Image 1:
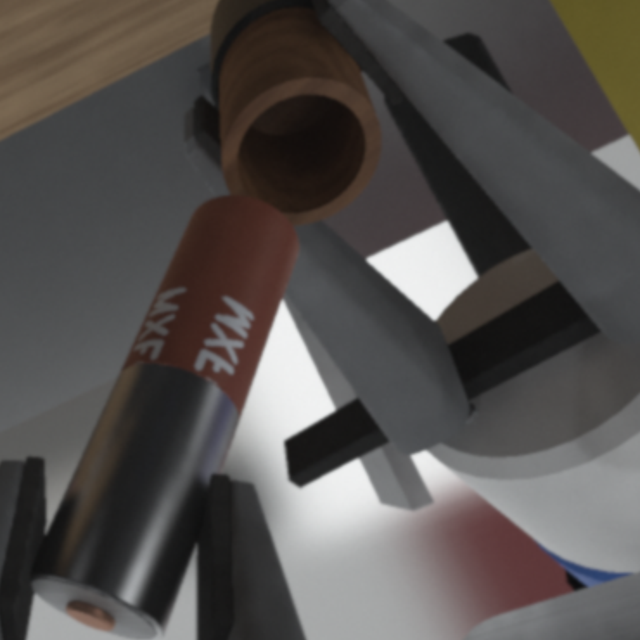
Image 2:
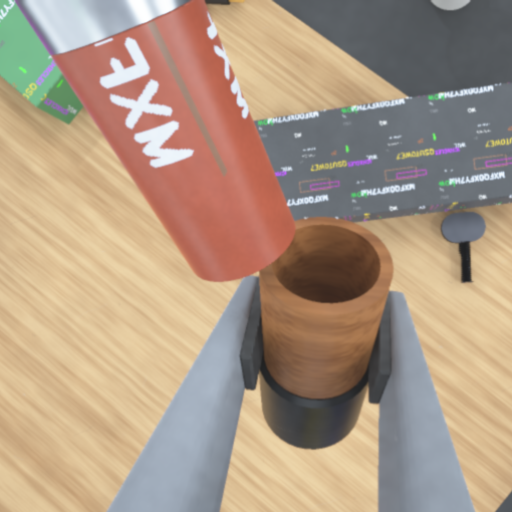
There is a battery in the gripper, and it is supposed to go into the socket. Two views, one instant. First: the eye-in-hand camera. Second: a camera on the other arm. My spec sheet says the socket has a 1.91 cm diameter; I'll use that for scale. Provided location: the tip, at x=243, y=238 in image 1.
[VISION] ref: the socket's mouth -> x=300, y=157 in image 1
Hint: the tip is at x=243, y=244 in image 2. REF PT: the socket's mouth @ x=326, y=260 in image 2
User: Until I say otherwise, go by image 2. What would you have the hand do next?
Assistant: Swing the battery's tail end 20° right and 7° towards the camera, pivoting on its tip. Move the battery 14.0 mm right and 0.5 mm away from the camera. Then push it straight in.
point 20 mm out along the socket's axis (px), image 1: x=313, y=229
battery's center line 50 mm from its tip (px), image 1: x=135, y=505
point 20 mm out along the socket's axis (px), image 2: x=337, y=161
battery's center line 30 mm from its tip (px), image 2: x=143, y=53
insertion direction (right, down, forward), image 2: [-0.06, 0.68, 0.73]
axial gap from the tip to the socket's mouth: 4.2 mm
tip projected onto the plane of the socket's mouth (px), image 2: x=245, y=261
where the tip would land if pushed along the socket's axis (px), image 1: x=242, y=224
